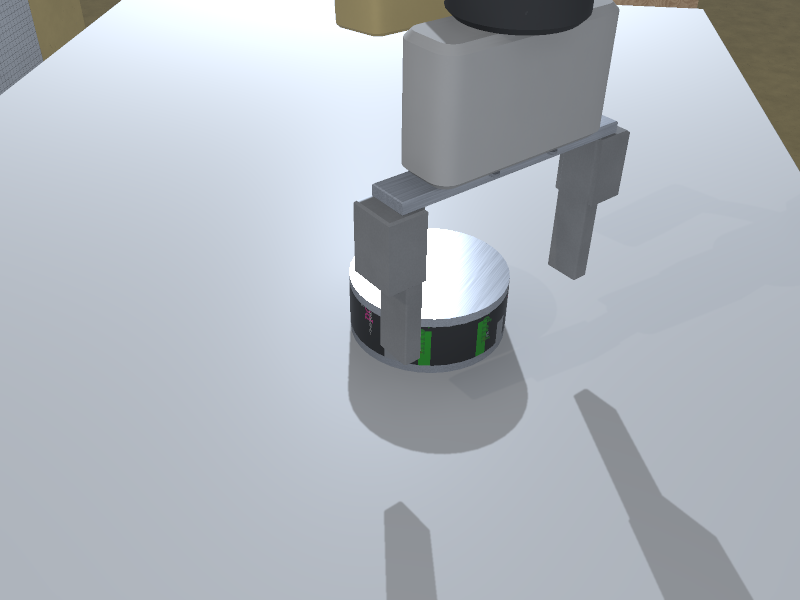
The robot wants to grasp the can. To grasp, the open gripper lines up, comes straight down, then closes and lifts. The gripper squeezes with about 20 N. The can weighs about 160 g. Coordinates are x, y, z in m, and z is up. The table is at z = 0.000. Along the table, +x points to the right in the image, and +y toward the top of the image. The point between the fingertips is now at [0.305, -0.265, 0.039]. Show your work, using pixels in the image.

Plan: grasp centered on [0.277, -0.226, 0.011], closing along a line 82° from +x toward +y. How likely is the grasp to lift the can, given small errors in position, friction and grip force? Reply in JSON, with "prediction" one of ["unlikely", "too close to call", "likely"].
Open fingertips: [417, 365] and [436, 254]
Their height above the table: 0.011 m
Way in: clear.
The fingers overlap it by 0.024 m from their tips.
Width at the pads: 0.084 m
Once gripped, the pads press on it head-on.
Weight: about 160 g
Center of mass: [428, 296], 0.001 m horizontally from the middle of where it's gripped
The pads can hold that.
Answer: {"prediction": "likely"}
